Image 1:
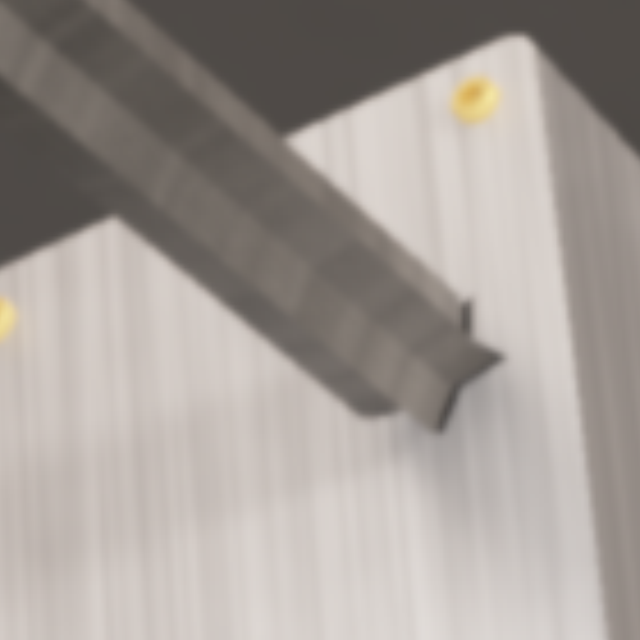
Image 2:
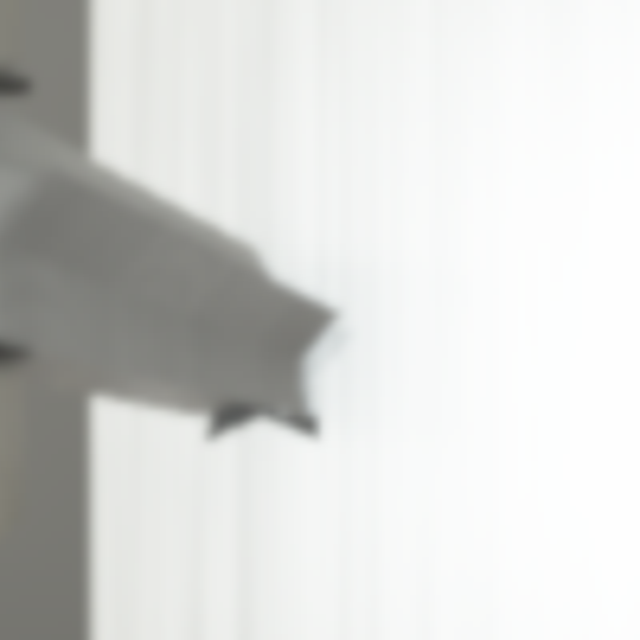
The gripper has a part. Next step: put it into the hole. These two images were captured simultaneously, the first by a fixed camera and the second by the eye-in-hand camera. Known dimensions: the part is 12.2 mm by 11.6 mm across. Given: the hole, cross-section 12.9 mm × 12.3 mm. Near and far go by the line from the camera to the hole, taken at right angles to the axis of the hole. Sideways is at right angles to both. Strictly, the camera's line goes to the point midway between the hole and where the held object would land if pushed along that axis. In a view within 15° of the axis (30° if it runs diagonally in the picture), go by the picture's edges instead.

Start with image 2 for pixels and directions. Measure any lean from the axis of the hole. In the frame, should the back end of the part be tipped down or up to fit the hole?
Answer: down
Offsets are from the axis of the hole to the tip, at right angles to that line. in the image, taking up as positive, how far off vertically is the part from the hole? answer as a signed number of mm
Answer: +1.4 mm
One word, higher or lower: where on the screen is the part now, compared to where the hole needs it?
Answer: higher
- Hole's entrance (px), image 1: (434, 367)
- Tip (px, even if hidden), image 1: (428, 370)
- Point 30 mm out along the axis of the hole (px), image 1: (206, 153)
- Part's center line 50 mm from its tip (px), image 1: (21, 23)
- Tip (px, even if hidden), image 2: (254, 342)
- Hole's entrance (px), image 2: (262, 362)
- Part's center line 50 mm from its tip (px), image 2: (99, 284)
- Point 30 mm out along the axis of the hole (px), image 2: (174, 360)
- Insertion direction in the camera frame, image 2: [0.21, 0.05, 0.98]
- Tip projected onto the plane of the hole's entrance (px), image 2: (258, 342)
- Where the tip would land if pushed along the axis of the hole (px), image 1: (439, 380)
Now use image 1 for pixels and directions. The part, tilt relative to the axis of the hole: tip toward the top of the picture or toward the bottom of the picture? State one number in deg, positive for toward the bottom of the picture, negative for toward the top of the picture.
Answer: -2
